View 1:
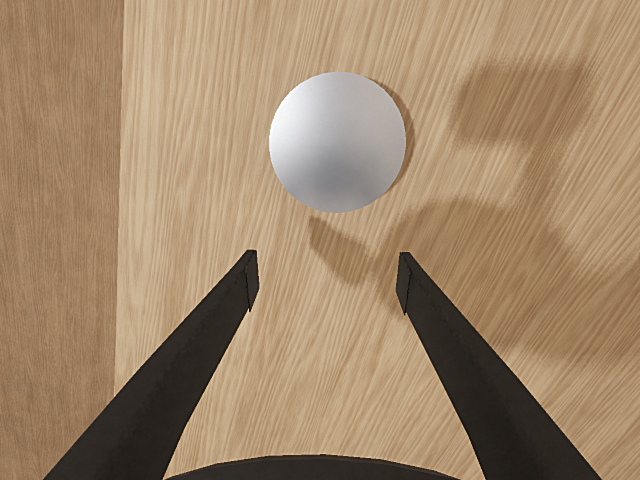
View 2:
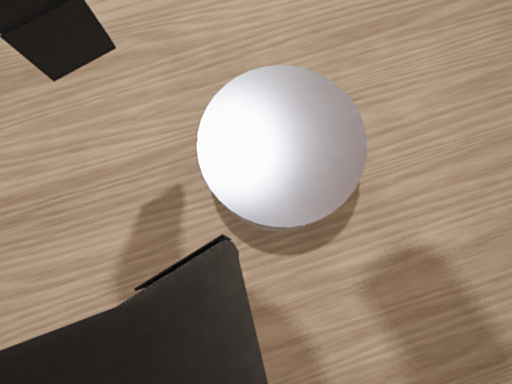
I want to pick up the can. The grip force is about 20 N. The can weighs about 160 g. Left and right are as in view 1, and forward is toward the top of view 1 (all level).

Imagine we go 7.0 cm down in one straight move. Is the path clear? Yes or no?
Yes
